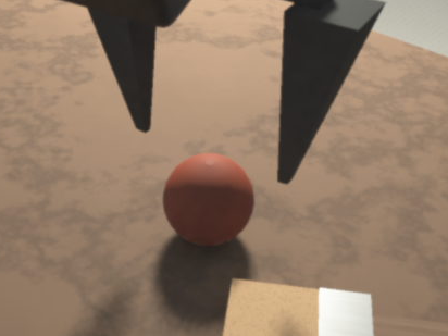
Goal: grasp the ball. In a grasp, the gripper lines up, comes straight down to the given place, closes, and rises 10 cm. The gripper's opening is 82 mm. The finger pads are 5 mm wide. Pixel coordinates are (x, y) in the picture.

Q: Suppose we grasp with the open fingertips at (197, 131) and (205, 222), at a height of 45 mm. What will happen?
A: It slips out of the fingers as they lift.
